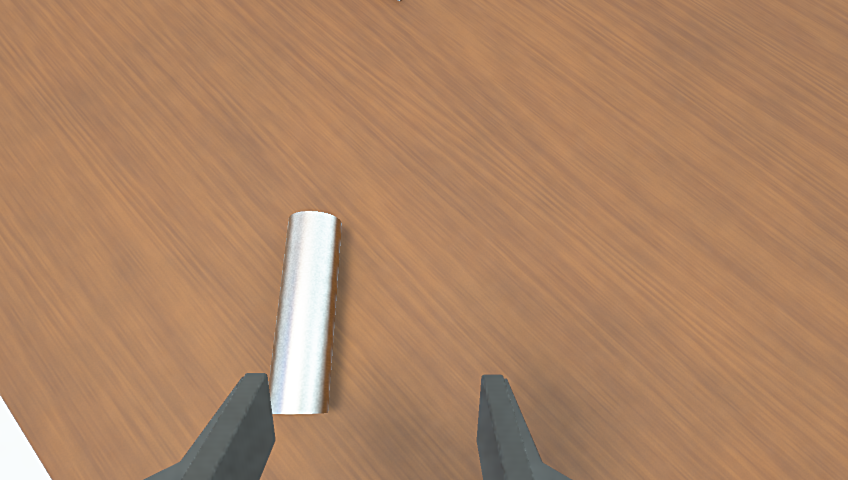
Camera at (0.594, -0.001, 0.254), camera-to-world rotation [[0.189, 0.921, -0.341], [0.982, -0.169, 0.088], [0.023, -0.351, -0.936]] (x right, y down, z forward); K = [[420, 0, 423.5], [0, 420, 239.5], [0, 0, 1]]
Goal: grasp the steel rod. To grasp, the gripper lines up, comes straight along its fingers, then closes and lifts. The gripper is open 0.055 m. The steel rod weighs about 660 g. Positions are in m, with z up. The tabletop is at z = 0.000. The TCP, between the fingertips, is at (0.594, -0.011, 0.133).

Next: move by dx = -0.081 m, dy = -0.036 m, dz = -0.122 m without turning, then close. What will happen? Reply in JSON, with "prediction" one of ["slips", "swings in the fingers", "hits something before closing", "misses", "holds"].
{"prediction": "holds"}

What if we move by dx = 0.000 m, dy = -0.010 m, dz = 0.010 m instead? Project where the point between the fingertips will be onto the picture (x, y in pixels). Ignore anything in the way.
(330, 417)

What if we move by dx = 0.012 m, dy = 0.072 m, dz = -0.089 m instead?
(547, 399)

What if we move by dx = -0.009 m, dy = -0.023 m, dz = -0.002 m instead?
(286, 392)

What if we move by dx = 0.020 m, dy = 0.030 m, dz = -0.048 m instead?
(476, 448)
